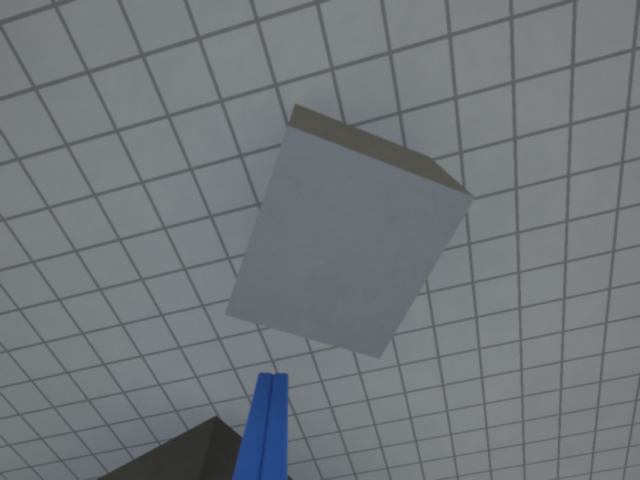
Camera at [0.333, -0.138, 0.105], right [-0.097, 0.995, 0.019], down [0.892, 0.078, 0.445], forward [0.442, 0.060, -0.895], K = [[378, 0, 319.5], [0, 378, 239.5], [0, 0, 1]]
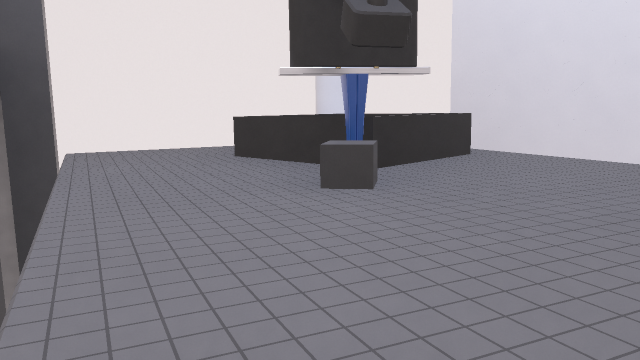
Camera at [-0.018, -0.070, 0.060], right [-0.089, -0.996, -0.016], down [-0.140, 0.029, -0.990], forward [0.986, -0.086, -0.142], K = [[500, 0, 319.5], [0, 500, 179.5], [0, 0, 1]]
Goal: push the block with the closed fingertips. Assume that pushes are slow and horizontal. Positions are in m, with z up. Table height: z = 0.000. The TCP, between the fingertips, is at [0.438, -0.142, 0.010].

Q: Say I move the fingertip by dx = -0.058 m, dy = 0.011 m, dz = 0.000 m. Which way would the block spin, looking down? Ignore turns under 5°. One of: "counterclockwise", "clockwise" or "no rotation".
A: no rotation

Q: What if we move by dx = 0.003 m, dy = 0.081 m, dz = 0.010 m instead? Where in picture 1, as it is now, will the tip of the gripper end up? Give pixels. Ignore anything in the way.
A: [512, 429]
